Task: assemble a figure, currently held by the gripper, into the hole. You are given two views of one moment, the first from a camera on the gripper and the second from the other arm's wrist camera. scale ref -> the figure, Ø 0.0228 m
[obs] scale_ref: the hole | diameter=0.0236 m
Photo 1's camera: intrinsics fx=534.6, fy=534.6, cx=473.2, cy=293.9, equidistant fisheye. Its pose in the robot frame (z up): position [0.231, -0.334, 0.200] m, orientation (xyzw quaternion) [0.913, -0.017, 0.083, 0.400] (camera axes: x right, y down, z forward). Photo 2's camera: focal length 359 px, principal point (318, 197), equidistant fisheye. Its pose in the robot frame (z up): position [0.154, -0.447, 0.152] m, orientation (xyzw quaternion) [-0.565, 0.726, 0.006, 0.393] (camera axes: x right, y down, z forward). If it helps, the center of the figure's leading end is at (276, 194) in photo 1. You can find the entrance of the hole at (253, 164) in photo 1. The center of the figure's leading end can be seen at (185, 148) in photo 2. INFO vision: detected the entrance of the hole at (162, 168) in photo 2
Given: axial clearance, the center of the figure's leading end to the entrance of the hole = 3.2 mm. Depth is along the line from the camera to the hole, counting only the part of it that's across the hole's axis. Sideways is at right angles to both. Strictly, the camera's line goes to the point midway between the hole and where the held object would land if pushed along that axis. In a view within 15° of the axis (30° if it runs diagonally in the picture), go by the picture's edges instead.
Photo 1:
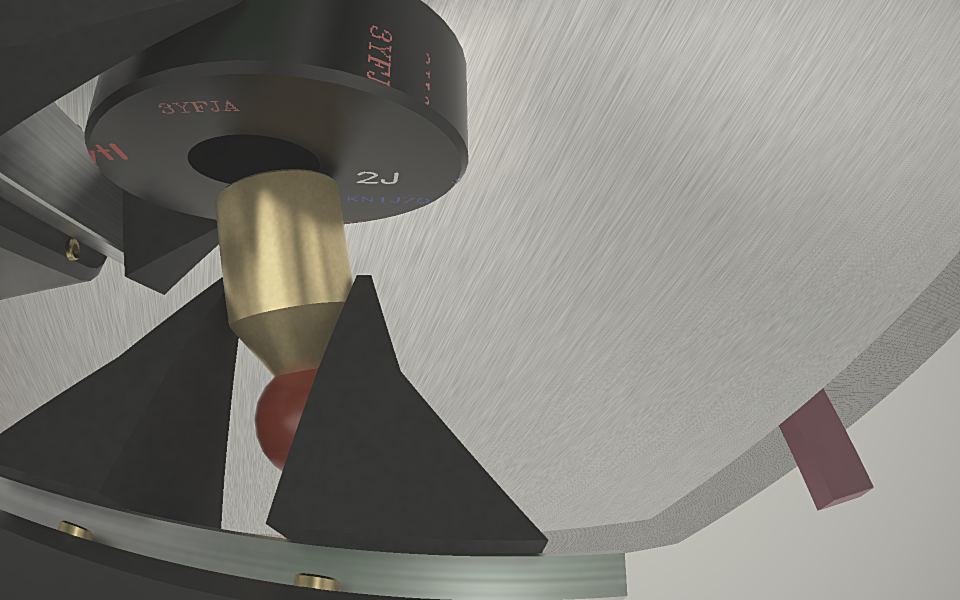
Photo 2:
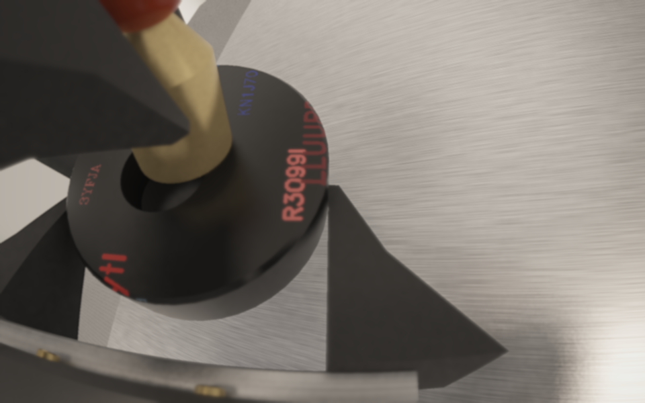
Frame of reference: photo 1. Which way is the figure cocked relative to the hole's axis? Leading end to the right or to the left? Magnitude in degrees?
left, 11°
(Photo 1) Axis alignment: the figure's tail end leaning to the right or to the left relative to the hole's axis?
right
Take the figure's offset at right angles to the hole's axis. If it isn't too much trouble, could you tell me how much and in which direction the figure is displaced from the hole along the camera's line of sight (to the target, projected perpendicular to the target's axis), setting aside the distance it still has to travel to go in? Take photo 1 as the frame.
5.6 mm away from the camera
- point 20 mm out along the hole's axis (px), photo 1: (244, 278)
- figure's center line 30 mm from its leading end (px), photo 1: (300, 358)
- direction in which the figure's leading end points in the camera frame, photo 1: [-0.21, -0.97, 0.12]
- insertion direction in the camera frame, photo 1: [-0.02, -0.99, 0.16]
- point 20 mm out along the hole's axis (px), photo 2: (127, 113)
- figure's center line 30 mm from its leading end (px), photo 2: (147, 30)
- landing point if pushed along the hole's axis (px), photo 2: (189, 156)
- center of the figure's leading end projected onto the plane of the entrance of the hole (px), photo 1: (277, 177)
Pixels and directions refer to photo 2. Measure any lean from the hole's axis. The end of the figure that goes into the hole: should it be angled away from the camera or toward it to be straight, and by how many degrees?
Away from the camera, 9°
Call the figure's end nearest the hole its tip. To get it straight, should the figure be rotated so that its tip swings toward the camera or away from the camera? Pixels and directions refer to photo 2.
Away from the camera
